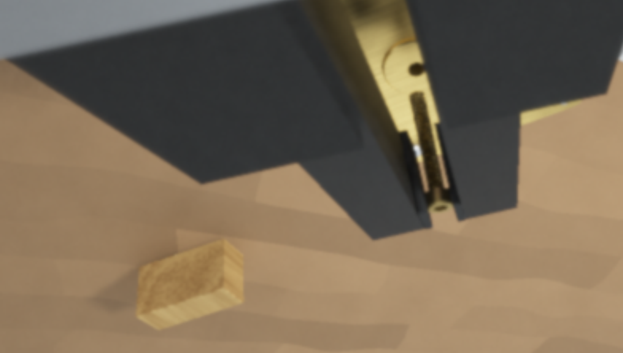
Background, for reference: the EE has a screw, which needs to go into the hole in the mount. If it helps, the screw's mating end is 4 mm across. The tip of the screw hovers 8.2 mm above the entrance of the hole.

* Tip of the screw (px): [416, 94]
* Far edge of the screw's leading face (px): [417, 99]
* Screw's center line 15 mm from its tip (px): [429, 153]
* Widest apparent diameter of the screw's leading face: 17 px
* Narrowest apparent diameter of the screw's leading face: 9 px
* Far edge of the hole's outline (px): [418, 76]
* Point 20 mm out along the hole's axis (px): [429, 130]
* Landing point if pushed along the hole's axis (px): [411, 70]

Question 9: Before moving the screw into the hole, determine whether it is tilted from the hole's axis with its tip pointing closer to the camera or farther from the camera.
Closer

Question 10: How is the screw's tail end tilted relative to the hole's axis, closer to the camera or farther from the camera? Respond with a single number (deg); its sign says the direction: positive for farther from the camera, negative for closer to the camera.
17

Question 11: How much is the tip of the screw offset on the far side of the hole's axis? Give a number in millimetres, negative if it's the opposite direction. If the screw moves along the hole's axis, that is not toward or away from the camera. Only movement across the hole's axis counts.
0.1
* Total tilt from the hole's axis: 17°
